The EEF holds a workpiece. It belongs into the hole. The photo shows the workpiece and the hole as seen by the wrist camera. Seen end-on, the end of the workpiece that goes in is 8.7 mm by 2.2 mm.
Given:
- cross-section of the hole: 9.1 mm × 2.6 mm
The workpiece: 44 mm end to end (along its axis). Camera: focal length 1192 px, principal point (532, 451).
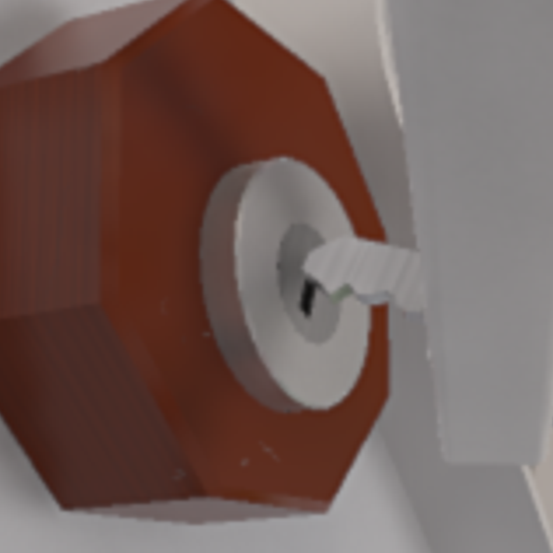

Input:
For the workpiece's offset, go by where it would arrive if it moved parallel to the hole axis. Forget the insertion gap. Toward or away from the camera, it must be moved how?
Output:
Away from the camera
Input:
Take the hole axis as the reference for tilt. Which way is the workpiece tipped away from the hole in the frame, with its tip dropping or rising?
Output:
rising
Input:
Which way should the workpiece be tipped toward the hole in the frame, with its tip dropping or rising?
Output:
dropping
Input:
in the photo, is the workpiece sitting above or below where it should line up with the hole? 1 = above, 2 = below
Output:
1
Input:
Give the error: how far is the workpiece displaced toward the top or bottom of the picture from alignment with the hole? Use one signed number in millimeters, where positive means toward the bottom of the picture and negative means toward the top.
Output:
-2 mm
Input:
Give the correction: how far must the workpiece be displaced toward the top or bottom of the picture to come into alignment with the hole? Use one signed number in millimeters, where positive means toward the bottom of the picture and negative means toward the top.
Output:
+2 mm
